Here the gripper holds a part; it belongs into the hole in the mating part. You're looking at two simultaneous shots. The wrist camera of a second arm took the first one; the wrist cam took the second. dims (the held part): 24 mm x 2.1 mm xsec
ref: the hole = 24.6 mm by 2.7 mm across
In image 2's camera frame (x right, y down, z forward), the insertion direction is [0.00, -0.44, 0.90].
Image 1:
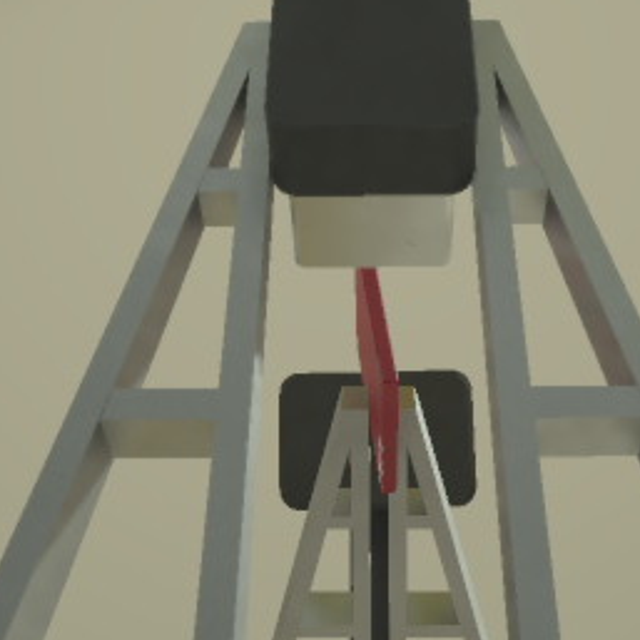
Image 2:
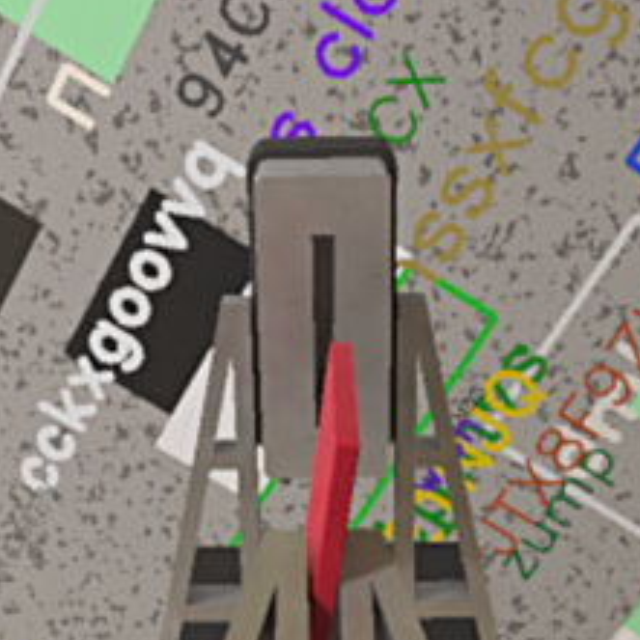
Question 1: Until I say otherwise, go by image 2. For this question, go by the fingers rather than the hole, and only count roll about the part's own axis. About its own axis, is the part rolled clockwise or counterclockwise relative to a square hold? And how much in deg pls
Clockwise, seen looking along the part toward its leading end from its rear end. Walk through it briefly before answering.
Across its leading end, its midline runs from [315, 448] to [334, 451]
Square in the fingers, that would run from [315, 450] to [335, 449]
So it's rolled about 9° clockwise
Answer: Clockwise, 9 deg
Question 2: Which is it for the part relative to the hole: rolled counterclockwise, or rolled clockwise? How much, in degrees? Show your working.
Across its leading end, its midline runs from [315, 448] to [334, 451]
Matched to the hole, that would run from [315, 450] to [335, 449]
So it's rolled about 9° clockwise
Answer: Clockwise, 9 deg
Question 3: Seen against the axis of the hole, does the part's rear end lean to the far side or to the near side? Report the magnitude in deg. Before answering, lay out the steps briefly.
If it were straight, the part would be seen about 20° from end-on
It's seen about 20° from end-on
Its rear end leans 20 - 20 = 0°
Answer: 0 deg
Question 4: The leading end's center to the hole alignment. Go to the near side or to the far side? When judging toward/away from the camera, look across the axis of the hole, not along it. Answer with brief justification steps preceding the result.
Image 2: leading end at [325, 449], hole at [324, 334]
Image 1: leading end at [375, 299], hole at [372, 128]
Let g be the gap along the axis, d the offset away from image 2's camera, and s the offset to the right in image 2
s ≈ -0.2 mm
In image 2 it looks 12.3 mm out along the axis: 0.26 g + 0.97 d = 12.3
In image 1 it looks 22.2 mm out along the axis: 0.66 g + 0.75 d - 0.01 s = 22.2
Solving: g = 27.6 mm, d = 5.3 mm
Answer: Near side
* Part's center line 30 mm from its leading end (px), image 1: [375, 410]
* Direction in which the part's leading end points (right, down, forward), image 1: [-0.01, -0.69, -0.72]
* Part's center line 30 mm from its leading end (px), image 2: [328, 563]
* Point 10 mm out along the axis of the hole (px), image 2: [325, 356]
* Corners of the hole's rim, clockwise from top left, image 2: [311, 234], [334, 234], [336, 428], [315, 428]
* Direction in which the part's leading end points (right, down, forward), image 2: [0.00, -0.44, 0.90]
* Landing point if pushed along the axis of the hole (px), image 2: [323, 376]
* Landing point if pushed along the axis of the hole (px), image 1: [374, 164]
